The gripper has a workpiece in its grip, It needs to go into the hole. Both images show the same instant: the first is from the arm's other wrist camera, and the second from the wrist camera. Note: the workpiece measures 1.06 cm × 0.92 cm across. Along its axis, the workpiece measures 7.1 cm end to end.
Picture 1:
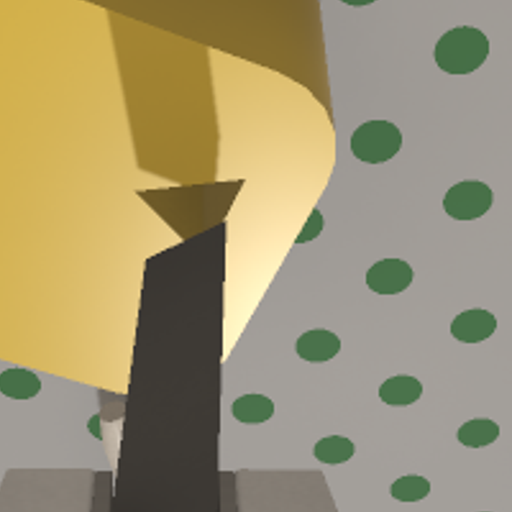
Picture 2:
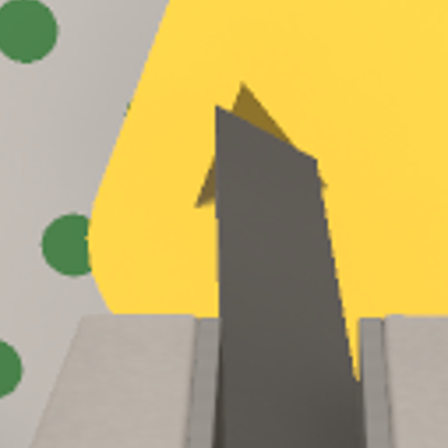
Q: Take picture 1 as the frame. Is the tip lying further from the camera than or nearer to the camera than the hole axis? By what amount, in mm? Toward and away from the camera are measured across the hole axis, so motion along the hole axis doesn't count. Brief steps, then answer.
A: Tip at [198, 260], hole at [194, 211]
Gap along the axis ≈ 7.6 mm
Pushed straight in, it lands at [198, 220]
Its miss has a component of 9.1 px further from the camera
Scale that way ≈ 6.76 px/mm
Offset = 9.1 / 6.76 = 1.3 mm
So: further, 1.3 mm

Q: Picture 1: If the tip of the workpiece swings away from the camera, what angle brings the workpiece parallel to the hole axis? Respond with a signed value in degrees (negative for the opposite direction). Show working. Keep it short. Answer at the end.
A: Tip at [198, 260]
30 mm back along its center line: [188, 404]
If it were straight, that would be at [197, 448]
The difference has a component of 40.0 px nearer to the camera
At about 7.03 px/mm, that's 40.0 / 7.03 = 5.7 mm
Its rear end leans asin(5.7 / 30) = 11° that way, so its tip points further from the camera
So: -11

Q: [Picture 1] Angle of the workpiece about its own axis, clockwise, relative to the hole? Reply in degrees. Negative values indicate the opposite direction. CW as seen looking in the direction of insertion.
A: -21

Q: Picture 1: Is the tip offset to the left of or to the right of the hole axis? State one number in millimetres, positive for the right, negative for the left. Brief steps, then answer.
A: Tip at [198, 260], hole at [194, 211]
Gap along the axis ≈ 7.6 mm
Pushed straight in, it lands at [198, 220]
Its miss has a component of 4.2 px to the right
Scale that way ≈ 8.38 px/mm
Offset = 4.2 / 8.38 = 0.5 mm
So: 0.5
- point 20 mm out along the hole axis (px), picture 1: [193, 322]
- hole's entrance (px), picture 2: [255, 159]
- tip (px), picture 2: [249, 158]
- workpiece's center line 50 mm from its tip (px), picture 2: [269, 420]
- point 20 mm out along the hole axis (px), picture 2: [254, 197]
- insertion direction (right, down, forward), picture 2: [-0.05, -0.21, 0.98]
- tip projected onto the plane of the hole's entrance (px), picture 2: [249, 145]
